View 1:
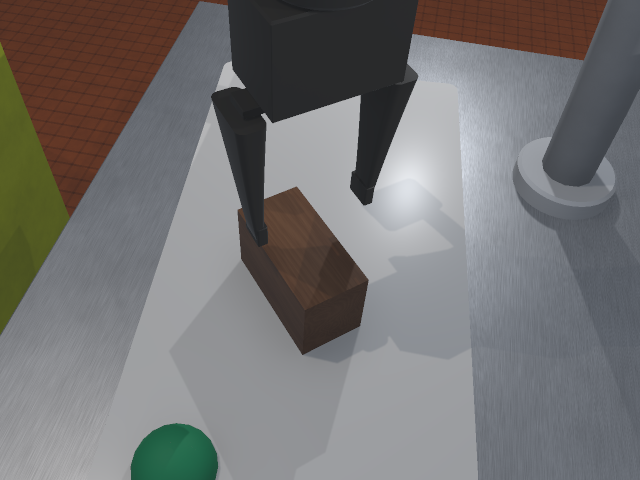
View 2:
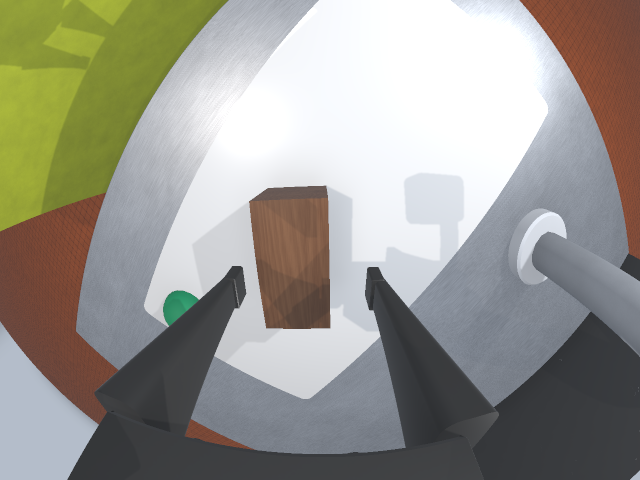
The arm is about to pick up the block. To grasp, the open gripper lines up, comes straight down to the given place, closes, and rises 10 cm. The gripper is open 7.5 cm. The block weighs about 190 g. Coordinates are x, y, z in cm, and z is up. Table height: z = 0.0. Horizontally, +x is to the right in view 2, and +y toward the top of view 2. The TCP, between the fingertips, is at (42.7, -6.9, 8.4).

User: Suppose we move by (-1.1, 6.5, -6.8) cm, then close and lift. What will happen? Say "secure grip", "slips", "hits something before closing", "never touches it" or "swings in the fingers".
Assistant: never touches it

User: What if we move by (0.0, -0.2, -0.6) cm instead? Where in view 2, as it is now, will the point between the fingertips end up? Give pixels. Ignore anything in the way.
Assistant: (305, 280)

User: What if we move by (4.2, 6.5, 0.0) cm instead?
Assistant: (379, 173)

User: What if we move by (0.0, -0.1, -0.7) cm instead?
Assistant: (305, 278)

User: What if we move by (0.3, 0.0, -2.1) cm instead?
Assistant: (310, 267)
